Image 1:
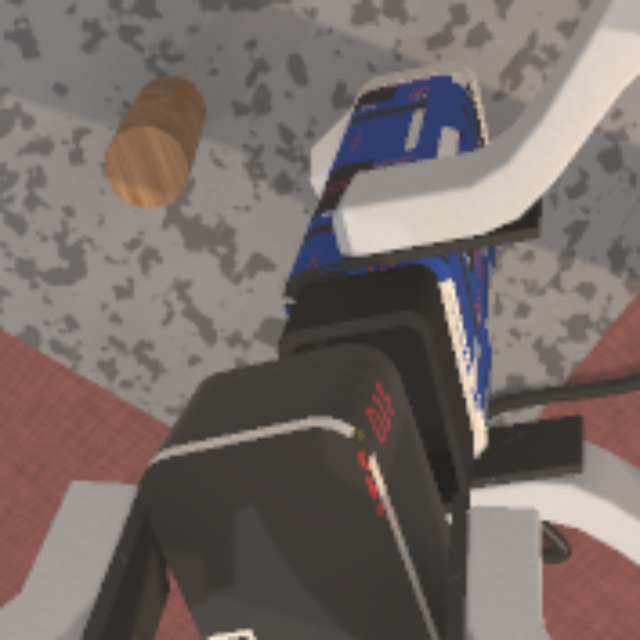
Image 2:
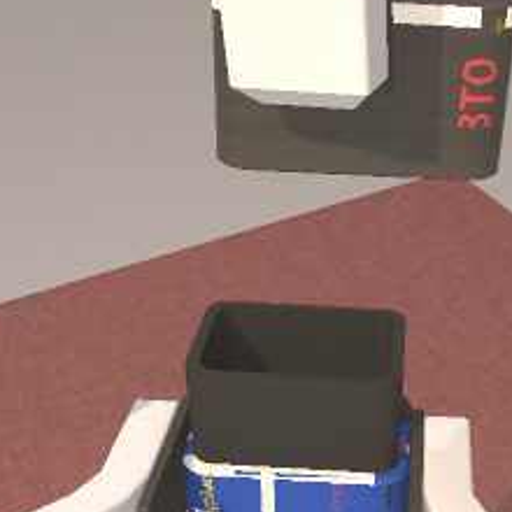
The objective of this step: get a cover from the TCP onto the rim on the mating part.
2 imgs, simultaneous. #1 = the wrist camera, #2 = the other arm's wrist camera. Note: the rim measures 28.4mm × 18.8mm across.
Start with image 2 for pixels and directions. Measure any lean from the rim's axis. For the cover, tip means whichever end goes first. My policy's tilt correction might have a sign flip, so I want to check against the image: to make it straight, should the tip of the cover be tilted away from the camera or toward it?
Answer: The tip should be tilted away from the camera.
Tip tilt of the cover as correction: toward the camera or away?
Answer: As correction, the tip should be tilted 4° away from the camera.
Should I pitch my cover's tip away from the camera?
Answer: Yes.
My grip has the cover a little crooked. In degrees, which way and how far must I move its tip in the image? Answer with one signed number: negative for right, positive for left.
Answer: -2°
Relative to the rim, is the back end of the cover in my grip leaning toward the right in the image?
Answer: Yes
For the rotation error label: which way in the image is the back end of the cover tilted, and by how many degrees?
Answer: Right, 2°
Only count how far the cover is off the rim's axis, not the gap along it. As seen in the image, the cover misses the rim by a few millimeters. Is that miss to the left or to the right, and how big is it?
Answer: To the right, 7.2 mm
